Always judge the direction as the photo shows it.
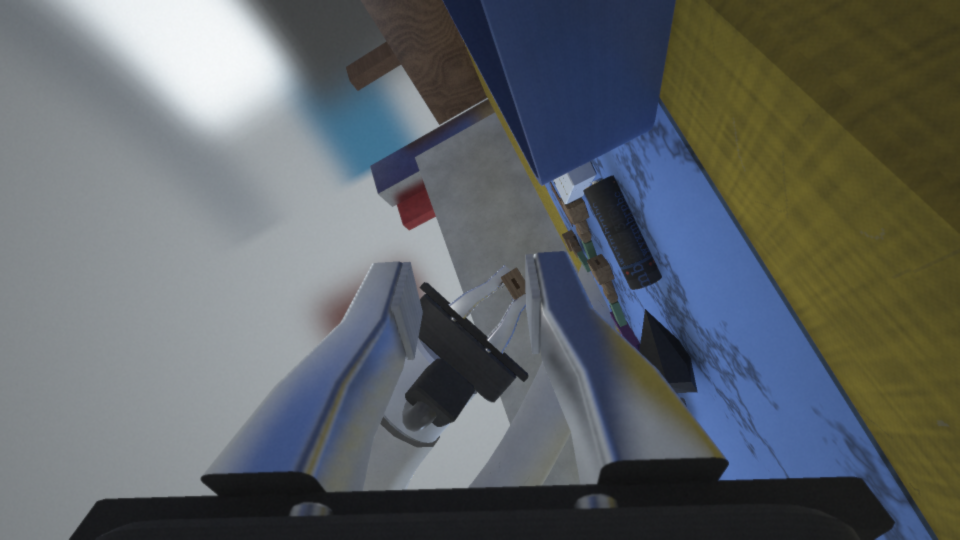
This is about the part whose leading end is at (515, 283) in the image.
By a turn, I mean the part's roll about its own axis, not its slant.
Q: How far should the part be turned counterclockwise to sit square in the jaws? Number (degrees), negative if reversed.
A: 17

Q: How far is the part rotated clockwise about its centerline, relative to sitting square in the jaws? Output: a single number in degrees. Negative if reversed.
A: 17
